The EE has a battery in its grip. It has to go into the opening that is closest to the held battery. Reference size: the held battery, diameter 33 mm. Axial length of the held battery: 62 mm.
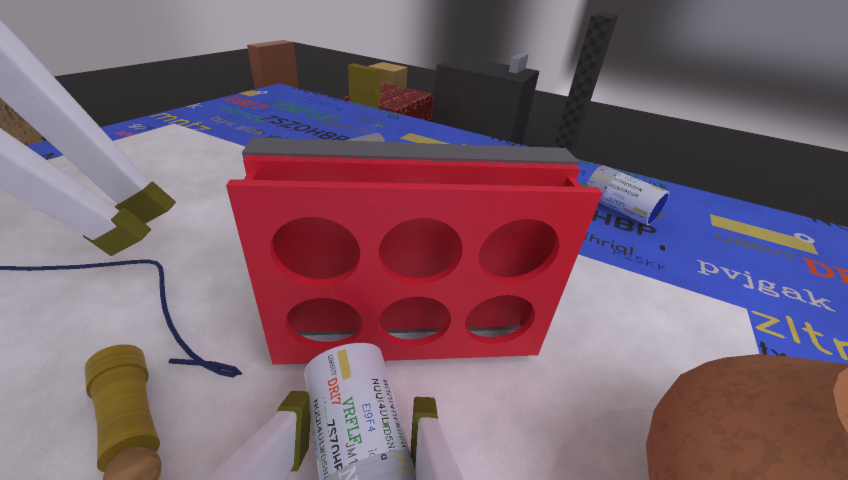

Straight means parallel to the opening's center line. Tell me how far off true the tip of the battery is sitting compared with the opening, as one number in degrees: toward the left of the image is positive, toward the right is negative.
16.0°
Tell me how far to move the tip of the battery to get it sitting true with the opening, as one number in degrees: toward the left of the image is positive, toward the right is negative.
-16.0°
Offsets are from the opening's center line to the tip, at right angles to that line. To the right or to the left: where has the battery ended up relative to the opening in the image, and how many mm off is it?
To the right, 10.2 mm
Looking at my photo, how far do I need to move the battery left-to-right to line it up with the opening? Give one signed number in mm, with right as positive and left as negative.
-10.2 mm
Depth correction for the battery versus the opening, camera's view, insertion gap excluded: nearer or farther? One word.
nearer
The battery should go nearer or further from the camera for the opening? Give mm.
Nearer, 1.9 mm.
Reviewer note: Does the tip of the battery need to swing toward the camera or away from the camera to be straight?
The tip needs to swing 9.8° away from the camera.
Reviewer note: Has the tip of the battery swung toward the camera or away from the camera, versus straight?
The tip has swung 9.8° toward the camera.
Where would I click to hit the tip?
(343, 362)
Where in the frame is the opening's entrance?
(324, 324)
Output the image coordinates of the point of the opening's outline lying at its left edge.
(285, 322)
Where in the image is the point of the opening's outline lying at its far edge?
(322, 348)
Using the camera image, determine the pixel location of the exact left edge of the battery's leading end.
(304, 371)
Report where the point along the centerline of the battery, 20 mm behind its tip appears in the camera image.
(353, 408)
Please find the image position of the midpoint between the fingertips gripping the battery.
(361, 422)
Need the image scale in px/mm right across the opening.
2.2
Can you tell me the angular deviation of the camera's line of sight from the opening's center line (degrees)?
48.9
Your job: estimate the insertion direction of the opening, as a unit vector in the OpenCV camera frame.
[-0.10, -0.59, 0.80]
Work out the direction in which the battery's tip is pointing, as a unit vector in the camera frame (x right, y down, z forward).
[-0.33, -0.72, 0.61]
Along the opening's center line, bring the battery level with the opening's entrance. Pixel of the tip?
(346, 329)
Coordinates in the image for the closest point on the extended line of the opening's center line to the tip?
(319, 358)
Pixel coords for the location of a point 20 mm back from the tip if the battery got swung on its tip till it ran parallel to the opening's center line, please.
(340, 406)
